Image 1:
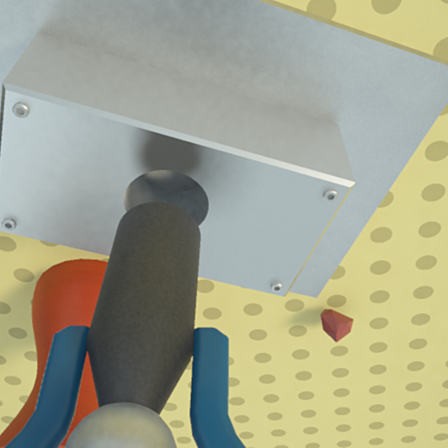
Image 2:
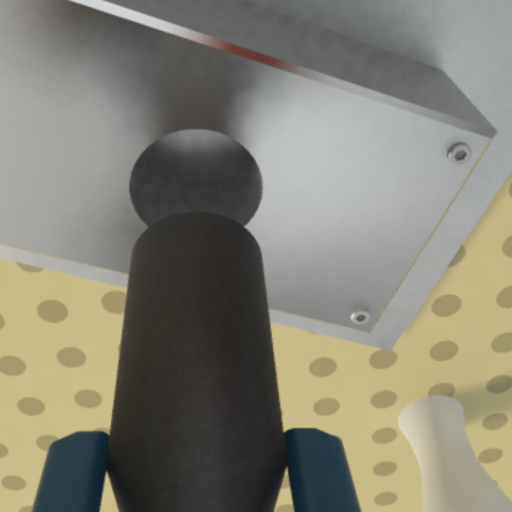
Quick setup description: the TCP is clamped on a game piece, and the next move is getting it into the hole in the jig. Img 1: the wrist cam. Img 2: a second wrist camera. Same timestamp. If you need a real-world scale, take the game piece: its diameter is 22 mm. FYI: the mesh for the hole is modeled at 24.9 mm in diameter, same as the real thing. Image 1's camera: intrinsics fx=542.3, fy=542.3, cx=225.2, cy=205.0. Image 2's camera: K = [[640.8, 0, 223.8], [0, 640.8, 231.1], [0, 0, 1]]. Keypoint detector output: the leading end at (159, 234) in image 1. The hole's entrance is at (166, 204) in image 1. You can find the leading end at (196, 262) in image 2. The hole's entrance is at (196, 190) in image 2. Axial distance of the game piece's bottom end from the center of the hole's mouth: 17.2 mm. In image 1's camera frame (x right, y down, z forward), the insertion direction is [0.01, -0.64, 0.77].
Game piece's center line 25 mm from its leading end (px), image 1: (147, 303)
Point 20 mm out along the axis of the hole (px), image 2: (196, 253)
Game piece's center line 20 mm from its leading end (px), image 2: (197, 354)
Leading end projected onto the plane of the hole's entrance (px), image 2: (196, 207)
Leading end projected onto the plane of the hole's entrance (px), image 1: (165, 194)
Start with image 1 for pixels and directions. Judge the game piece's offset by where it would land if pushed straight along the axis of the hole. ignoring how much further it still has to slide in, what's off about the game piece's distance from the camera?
it's too close
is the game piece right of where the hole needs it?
no
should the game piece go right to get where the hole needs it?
yes
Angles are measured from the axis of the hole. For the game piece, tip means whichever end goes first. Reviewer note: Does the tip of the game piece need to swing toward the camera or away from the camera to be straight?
The tip needs to swing 4° toward the camera.
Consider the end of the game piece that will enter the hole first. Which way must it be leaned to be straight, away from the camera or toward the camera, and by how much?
Toward the camera, 4°
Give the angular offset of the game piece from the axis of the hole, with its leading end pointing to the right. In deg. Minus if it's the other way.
1
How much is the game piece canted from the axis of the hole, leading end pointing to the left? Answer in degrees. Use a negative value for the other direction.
-1
